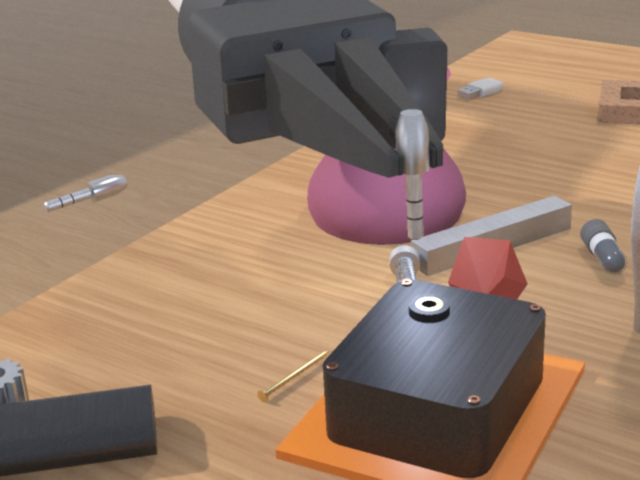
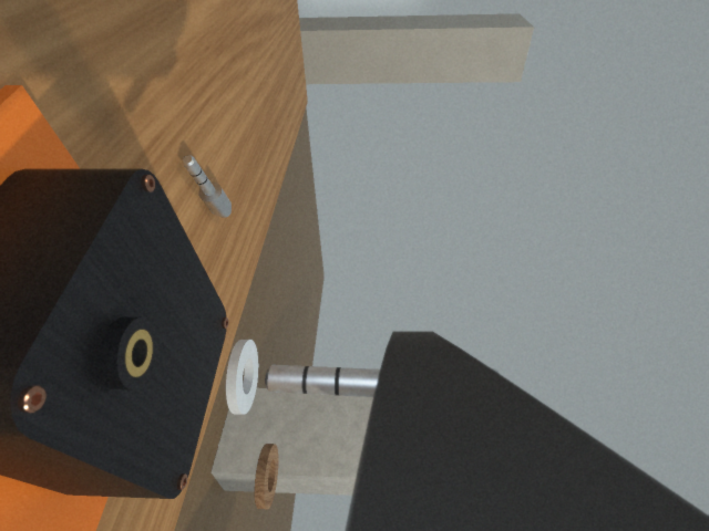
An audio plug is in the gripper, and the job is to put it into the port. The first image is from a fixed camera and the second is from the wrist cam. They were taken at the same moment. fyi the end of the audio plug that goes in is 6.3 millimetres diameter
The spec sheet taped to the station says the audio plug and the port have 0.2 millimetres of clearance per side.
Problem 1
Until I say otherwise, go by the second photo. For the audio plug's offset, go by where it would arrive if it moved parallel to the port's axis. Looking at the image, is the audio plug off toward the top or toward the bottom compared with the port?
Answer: It's off toward the bottom of the image.

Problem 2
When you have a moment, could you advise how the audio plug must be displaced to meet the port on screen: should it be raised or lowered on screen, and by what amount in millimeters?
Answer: Raised, 5 mm
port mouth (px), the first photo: (429, 303)
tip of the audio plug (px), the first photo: (415, 237)
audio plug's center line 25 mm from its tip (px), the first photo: (413, 180)
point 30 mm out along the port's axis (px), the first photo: (428, 240)
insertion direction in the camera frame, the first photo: [0.05, 0.90, 0.44]
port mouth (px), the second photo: (139, 352)
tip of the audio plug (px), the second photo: (267, 378)
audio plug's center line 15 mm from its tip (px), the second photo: (329, 380)
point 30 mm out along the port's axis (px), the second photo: (261, 355)
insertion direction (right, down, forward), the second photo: [-1.00, -0.01, 0.05]
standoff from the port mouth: 32 mm
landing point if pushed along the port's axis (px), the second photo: (138, 375)
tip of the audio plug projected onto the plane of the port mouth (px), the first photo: (416, 305)
